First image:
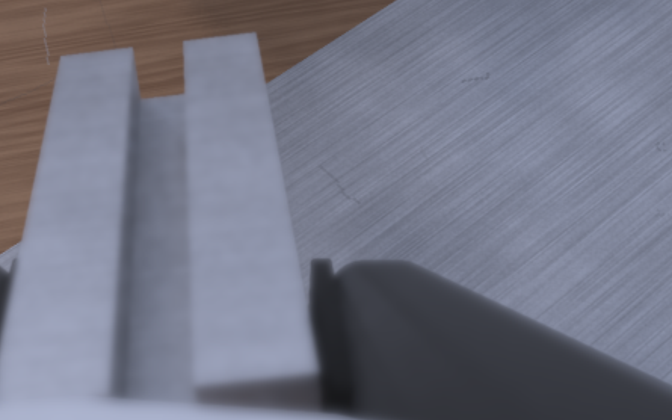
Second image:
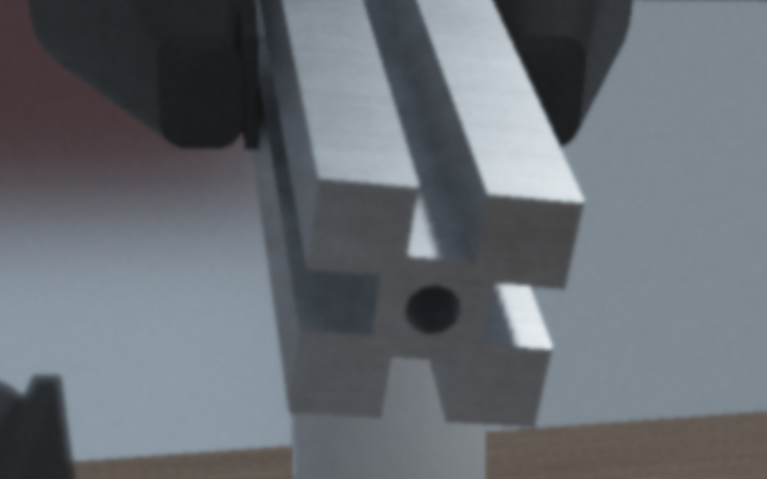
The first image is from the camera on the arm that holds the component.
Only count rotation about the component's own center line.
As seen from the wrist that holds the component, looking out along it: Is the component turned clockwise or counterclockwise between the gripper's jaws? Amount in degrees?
7° counterclockwise
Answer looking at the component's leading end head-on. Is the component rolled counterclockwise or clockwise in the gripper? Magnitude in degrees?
7° clockwise
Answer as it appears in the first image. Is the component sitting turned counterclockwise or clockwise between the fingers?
counterclockwise
